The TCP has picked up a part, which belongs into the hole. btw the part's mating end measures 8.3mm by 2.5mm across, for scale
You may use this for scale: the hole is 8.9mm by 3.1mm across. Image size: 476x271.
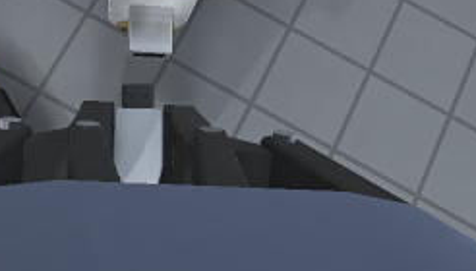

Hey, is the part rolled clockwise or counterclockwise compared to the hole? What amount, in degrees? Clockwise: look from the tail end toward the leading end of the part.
Unclear from this view: somewhere between 5 degrees clockwise and 24 degrees counterclockwise. I'd look again from closer, or from another side.
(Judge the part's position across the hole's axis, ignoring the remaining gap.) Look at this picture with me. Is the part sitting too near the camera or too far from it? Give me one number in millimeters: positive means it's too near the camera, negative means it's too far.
-3 mm
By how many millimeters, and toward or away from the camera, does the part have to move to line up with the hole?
3 mm toward the camera.
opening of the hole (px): (149,55)
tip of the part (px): (138,85)
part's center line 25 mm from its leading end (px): (136,181)
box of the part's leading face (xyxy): [122, 83, 153, 86]
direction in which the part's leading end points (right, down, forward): [0.01, -0.97, 0.26]
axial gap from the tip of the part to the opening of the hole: 7 mm
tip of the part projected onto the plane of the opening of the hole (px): (138,58)
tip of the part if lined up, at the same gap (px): (148,82)
